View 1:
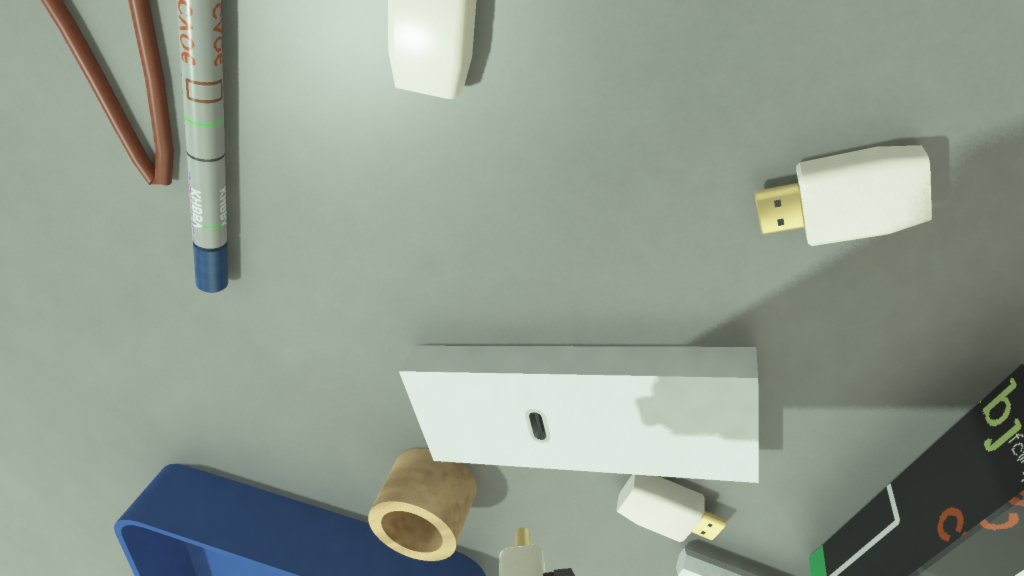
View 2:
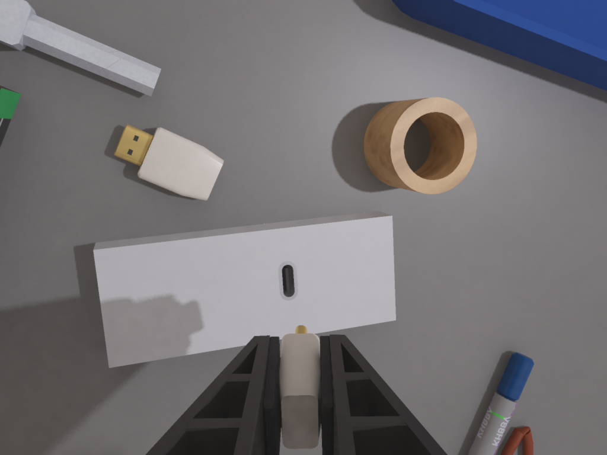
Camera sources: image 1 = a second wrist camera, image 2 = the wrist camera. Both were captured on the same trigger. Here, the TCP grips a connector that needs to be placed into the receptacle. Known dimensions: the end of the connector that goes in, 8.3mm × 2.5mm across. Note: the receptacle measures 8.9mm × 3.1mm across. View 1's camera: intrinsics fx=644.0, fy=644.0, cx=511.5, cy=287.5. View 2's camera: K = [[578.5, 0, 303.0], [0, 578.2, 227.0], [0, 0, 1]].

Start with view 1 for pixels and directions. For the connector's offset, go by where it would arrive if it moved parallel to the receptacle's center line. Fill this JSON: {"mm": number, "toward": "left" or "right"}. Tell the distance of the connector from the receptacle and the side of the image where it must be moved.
{"mm": 4.2, "toward": "left"}
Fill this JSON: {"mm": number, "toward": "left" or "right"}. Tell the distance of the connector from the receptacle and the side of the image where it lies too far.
{"mm": 4.2, "toward": "right"}
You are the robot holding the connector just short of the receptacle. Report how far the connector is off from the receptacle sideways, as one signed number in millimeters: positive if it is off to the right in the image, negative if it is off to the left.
+4.2 mm
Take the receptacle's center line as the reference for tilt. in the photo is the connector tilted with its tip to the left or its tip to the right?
left
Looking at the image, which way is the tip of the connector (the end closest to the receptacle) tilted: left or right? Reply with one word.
left
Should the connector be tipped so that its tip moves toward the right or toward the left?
Its tip should move toward the right.
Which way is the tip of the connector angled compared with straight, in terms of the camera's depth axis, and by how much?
Away from the camera, 17°
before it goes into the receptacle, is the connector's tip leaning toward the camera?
no
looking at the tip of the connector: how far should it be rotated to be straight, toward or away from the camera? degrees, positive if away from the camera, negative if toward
-17°
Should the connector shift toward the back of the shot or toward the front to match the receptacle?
Toward the back
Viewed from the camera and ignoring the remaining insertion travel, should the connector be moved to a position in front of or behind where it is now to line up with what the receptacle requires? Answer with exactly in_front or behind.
behind
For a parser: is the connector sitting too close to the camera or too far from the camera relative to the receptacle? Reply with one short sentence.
It is too close to the camera.
